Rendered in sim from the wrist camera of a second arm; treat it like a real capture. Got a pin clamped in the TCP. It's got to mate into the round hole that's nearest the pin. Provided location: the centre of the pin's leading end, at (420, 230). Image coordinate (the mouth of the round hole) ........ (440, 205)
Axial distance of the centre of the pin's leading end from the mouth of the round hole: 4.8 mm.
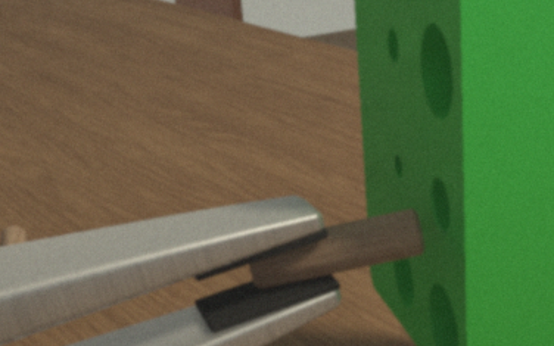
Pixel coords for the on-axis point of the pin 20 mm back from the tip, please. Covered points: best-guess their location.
(335, 249)
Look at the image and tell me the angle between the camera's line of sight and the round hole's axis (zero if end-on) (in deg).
72
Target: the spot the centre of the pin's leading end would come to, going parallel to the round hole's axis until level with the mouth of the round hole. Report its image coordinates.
(440, 227)
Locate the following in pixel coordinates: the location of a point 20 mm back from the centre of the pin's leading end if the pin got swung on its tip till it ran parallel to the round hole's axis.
(336, 244)
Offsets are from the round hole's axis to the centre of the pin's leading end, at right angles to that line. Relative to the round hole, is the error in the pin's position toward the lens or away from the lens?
Away from the lens
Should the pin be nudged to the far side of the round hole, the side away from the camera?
No
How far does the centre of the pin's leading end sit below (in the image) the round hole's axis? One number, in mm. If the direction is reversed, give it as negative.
5.1
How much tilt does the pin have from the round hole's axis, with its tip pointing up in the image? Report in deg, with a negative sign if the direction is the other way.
3
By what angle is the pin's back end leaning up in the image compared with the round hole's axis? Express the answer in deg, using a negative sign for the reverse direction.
-3
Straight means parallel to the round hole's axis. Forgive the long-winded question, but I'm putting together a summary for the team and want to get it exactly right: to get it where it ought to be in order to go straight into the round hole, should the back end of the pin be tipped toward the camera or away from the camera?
Toward
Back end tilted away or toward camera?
away
